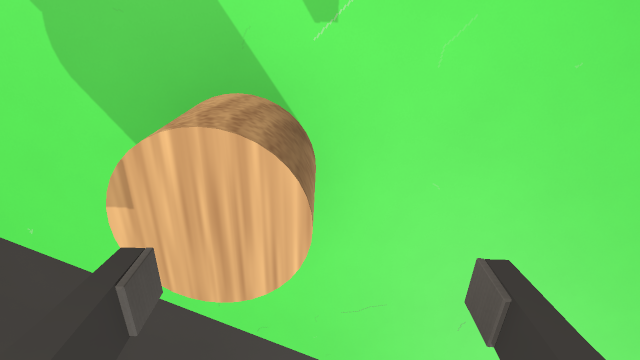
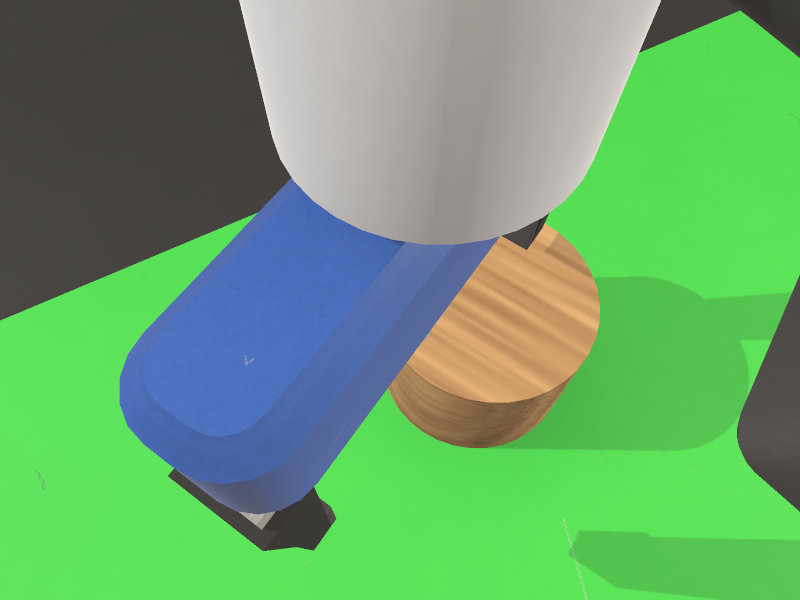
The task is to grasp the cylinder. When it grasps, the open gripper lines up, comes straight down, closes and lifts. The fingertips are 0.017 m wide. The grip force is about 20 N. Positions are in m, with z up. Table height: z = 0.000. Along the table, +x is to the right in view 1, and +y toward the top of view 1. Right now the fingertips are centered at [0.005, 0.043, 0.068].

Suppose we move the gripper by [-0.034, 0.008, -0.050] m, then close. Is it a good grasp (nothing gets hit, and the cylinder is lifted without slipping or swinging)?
Yes.

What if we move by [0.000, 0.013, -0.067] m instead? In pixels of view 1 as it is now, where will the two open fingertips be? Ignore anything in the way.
[218, 149] and [417, 156]

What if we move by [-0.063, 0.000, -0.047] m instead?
[59, 195] and [276, 202]

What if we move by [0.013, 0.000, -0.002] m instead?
[206, 266] and [512, 276]

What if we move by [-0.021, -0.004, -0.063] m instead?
[175, 188] and [369, 194]

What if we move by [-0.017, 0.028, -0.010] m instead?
[95, 167] and [415, 178]
